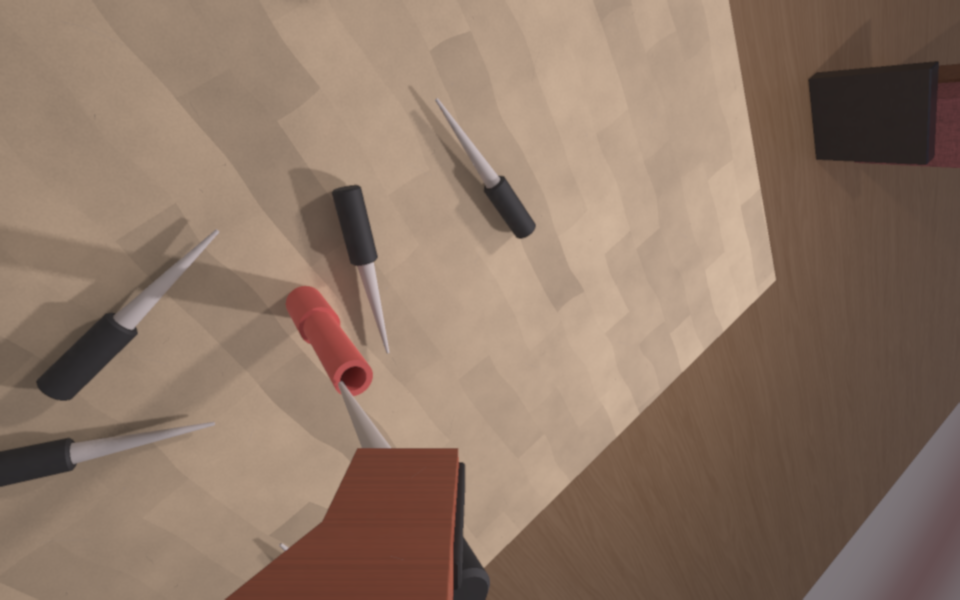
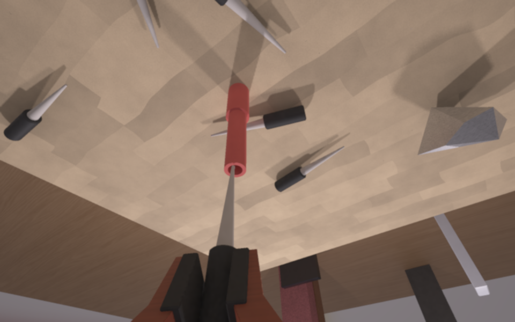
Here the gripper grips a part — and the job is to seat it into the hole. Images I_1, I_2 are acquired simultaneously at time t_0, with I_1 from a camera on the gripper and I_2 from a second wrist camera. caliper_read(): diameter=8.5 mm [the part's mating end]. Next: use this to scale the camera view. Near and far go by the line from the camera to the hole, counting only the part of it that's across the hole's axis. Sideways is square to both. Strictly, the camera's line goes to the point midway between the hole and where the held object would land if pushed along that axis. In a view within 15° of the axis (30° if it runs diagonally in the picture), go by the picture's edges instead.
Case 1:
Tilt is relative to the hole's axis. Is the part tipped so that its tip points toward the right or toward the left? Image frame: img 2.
Its tip points toward the right.

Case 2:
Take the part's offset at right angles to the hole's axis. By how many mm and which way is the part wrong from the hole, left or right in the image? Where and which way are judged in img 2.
1 mm left

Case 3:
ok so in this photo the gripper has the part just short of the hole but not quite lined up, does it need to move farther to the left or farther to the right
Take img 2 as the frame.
farther to the right

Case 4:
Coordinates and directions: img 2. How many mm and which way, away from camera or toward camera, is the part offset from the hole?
5 mm toward the camera.

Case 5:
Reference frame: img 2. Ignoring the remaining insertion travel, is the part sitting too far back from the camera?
No.
